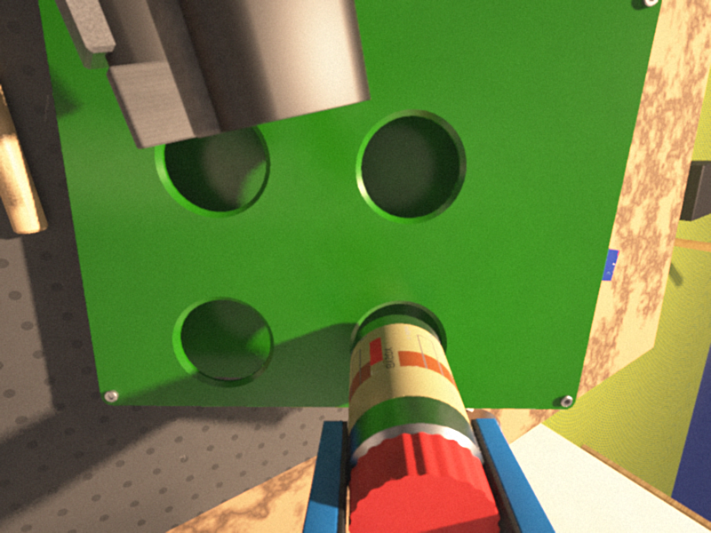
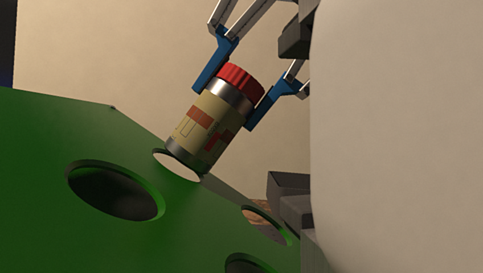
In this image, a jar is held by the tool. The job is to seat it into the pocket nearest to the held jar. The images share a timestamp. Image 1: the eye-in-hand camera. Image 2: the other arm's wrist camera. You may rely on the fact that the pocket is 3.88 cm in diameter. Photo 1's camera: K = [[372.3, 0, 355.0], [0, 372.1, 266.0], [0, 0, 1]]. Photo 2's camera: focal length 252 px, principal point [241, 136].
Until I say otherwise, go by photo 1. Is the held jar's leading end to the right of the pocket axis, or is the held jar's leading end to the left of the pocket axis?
Left

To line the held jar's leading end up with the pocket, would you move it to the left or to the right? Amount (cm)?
Right, 0.19 cm

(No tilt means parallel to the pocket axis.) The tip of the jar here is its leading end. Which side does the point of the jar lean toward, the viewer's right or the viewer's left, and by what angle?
The viewer's right, 4.2°

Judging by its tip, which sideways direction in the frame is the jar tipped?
Right

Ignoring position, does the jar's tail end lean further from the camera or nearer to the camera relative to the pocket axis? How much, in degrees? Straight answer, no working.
Further, 4.8°
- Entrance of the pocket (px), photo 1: [398, 346]
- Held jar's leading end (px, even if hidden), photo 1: [395, 352]
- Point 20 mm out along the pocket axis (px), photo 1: [406, 371]
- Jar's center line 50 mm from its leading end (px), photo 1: [410, 447]
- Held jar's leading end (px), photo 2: [184, 160]
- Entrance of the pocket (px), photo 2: [179, 164]
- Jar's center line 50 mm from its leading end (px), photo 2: [225, 105]
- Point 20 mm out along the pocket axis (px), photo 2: [194, 141]
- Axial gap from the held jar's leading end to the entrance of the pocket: 0.46 cm
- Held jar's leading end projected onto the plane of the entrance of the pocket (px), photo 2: [181, 165]
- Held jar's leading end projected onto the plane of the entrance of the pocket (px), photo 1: [393, 347]

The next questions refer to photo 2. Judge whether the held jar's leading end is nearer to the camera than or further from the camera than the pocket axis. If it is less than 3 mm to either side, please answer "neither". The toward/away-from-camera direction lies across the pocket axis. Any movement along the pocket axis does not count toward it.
neither
